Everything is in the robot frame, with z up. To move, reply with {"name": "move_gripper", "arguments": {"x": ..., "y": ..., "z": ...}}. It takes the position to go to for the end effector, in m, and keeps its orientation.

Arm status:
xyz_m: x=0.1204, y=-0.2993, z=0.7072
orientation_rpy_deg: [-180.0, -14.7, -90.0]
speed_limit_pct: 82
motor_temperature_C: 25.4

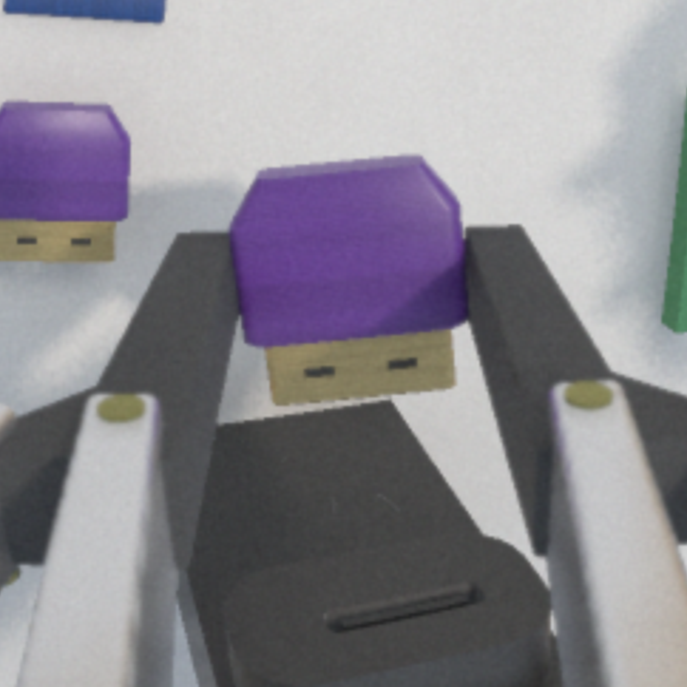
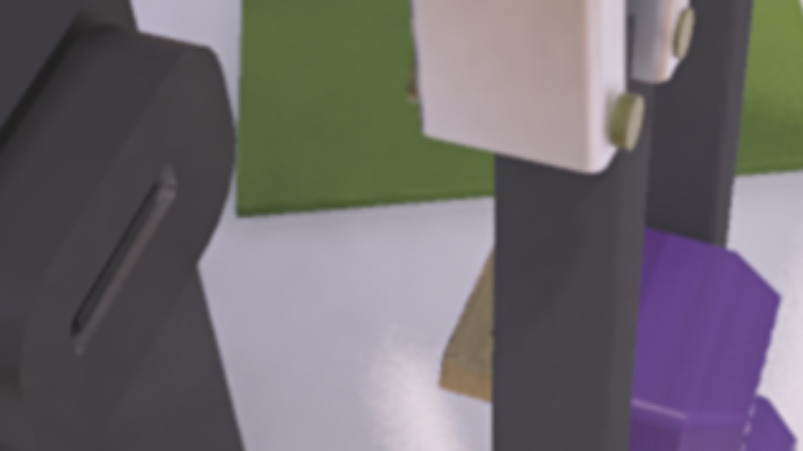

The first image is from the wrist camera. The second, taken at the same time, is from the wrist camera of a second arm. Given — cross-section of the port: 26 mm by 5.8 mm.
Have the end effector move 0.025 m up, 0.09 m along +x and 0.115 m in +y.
{"name": "move_gripper", "arguments": {"x": 0.2104, "y": -0.1843, "z": 0.7322}}
